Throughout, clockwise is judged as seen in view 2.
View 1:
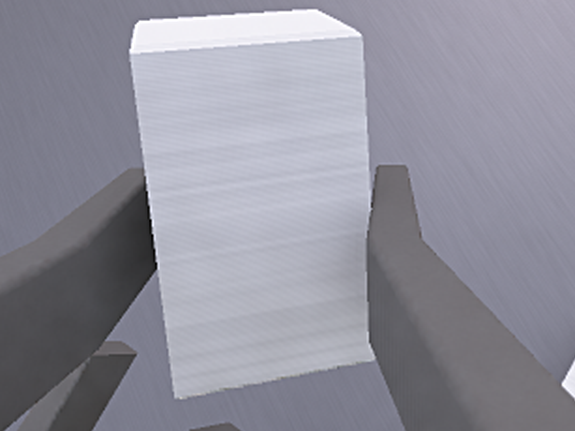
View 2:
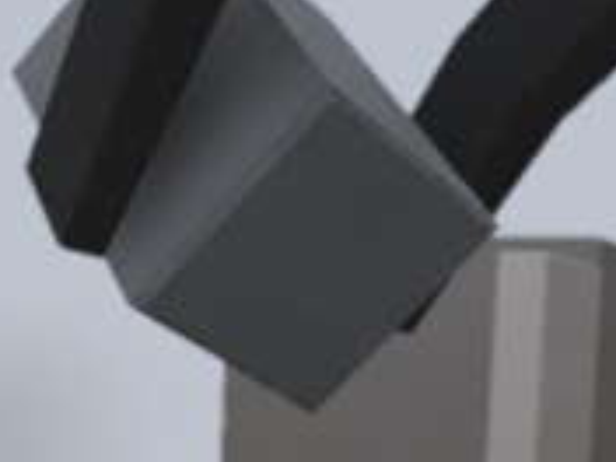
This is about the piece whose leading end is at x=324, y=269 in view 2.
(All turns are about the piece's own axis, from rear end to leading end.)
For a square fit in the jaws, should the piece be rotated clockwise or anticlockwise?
anticlockwise
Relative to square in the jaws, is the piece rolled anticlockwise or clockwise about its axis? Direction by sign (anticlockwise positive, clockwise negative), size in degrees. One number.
-17
